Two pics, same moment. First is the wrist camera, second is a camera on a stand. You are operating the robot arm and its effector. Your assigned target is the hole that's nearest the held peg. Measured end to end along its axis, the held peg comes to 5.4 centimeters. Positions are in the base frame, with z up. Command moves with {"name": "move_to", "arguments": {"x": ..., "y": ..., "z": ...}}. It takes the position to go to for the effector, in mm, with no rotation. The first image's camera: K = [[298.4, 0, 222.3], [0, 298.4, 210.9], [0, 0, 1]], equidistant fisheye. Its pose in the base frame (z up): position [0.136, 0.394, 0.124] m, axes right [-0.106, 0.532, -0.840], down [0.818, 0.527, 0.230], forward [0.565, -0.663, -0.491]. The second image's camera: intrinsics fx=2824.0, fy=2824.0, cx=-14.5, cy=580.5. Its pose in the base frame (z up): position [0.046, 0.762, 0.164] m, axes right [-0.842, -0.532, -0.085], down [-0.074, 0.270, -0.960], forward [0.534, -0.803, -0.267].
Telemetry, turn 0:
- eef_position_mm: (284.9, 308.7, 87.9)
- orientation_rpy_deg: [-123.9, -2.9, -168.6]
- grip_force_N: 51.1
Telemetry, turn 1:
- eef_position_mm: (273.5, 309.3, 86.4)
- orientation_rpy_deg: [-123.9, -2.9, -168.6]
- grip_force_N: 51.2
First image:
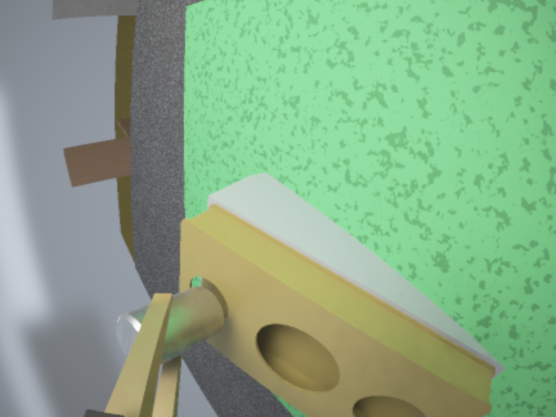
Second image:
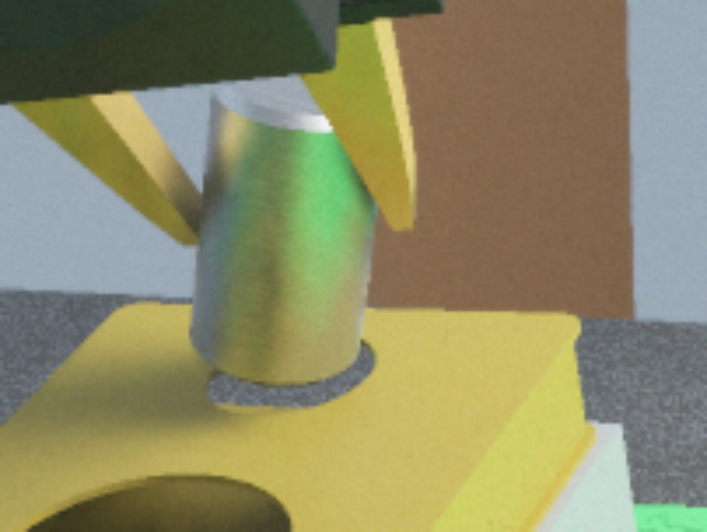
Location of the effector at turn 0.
(284.9, 308.7, 87.9)
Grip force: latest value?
51.2 N
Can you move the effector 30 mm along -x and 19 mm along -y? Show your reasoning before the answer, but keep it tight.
Now at (273.5, 309.3, 86.4)
Move by (-30.0, -19.0, 0.0)
x: 273.5 - 30.0 = 243.5
y: 309.3 - 19.0 = 290.3
z: 86.4 + 0.0 = 86.4
Final answer: {"name": "move_to", "arguments": {"x": 243.5, "y": 290.3, "z": 86.4}}
